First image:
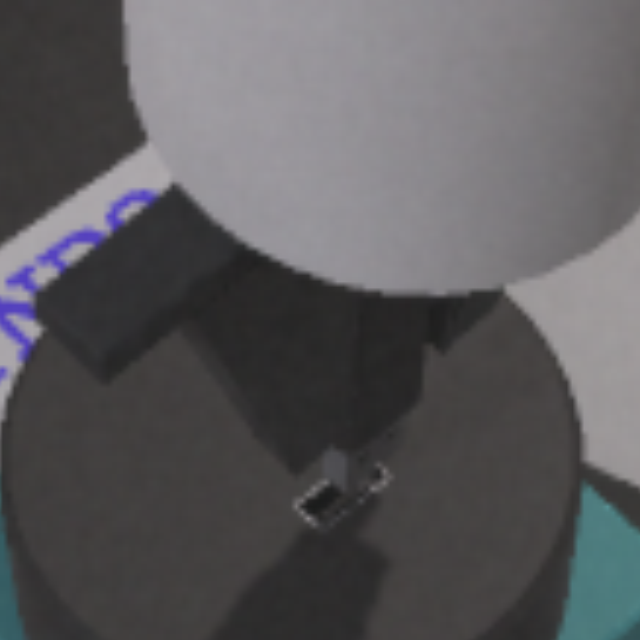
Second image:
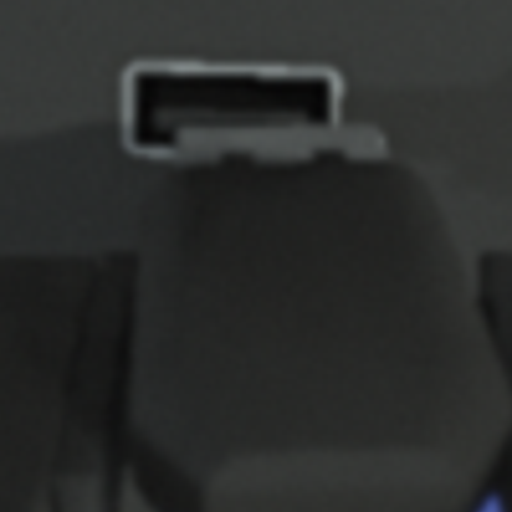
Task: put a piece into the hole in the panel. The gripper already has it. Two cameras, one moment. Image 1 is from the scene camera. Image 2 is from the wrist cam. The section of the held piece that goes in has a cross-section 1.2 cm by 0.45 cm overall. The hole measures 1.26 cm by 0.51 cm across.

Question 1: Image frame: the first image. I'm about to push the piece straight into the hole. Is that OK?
Not yet. Turn the piece 2° clockwise, as seen from its tail end. Move the piece 3 mm left and 1 mm to the near side. Then guide it straight in.
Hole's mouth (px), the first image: (343, 491)
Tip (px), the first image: (364, 460)
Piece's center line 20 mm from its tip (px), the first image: (370, 376)
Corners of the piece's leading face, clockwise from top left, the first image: (322, 475), (383, 425), (406, 445), (344, 495)
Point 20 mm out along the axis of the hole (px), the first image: (344, 412)
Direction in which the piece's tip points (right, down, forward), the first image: [-0.04, 0.55, 0.83]
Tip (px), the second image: (278, 162)
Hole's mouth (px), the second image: (231, 111)
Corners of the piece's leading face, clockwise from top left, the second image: (176, 127), (378, 123), (377, 195), (179, 199)
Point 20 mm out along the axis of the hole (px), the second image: (229, 217)
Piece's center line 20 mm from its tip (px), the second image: (297, 284)
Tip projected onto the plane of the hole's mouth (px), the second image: (276, 131)
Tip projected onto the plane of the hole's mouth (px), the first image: (363, 484)
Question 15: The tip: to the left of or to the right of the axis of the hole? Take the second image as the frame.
Right
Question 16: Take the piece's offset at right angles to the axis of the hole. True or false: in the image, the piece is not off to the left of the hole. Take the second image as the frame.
True
